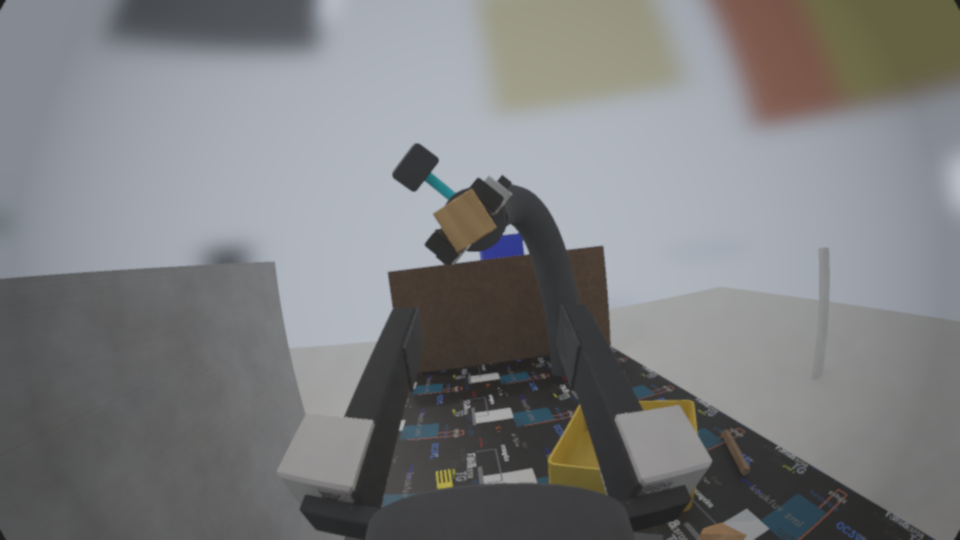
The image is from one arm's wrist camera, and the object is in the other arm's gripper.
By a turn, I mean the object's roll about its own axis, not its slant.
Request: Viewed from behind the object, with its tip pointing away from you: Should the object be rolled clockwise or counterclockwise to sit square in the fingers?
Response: clockwise
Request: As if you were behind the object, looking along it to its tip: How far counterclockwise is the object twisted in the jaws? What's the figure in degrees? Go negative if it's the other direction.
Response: 18
